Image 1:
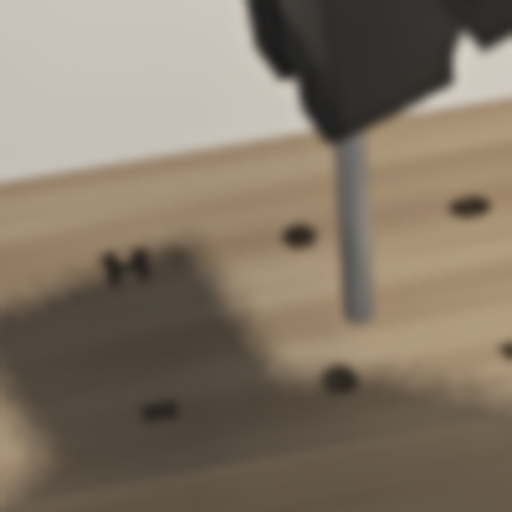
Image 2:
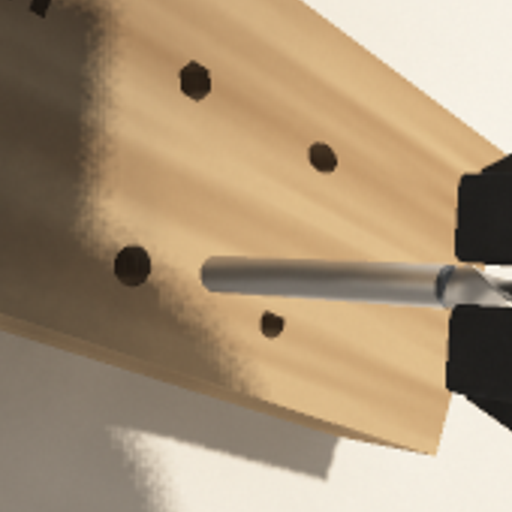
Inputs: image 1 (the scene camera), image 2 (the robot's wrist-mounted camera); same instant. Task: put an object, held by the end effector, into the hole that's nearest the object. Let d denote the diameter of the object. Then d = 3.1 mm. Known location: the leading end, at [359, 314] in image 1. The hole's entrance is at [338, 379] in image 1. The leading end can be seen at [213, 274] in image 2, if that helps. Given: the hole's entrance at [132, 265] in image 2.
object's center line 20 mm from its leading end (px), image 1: [351, 165]
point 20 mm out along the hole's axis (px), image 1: [336, 237]
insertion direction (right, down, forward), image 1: [0.02, 0.72, 0.69]
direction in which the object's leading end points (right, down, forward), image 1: [0.05, 0.73, 0.69]
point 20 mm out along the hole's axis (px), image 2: [288, 279]
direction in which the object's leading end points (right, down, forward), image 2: [-0.80, -0.04, 0.60]
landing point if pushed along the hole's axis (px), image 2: [154, 268]
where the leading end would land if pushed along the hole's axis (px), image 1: [360, 371]

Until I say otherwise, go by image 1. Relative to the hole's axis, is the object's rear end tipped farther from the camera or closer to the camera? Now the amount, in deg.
farther, 1°

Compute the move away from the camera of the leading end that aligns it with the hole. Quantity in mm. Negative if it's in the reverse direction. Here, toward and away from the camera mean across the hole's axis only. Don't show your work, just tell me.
-1

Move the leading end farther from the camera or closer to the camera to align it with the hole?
closer

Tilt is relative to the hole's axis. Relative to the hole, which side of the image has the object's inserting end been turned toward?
Right

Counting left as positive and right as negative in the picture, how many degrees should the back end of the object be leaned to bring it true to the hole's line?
-2°

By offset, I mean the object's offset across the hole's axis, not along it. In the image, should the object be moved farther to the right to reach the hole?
No
